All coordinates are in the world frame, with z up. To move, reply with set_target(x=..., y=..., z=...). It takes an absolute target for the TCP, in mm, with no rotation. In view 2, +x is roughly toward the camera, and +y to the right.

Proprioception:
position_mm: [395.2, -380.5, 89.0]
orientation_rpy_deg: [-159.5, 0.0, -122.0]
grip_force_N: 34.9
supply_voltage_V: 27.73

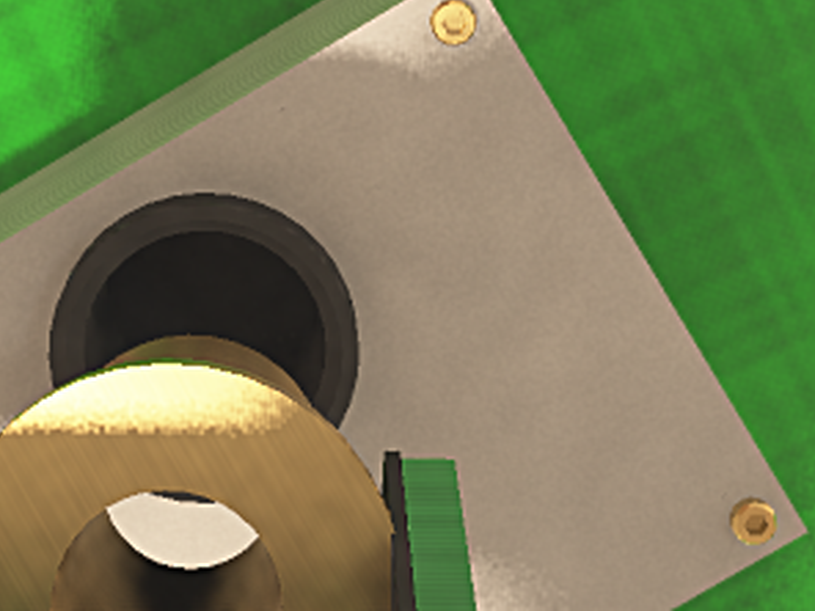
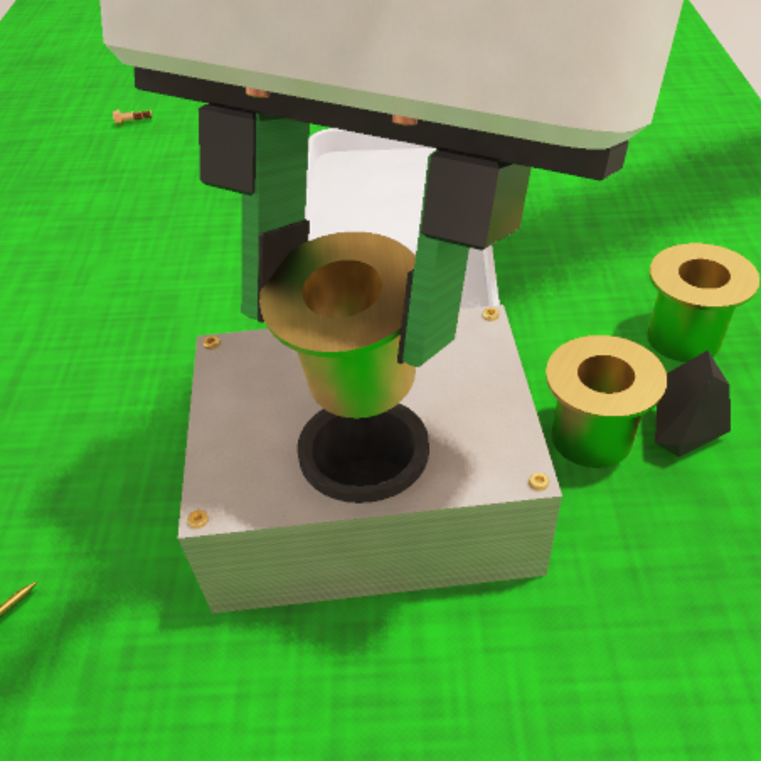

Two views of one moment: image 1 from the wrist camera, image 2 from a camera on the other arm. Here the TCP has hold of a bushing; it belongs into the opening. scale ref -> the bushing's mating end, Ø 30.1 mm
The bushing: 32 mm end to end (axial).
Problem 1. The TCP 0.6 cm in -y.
set_target(x=395.2, y=-386.5, z=89.0)
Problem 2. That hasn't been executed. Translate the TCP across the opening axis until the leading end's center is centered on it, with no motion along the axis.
set_target(x=398.2, y=-382.4, z=89.0)
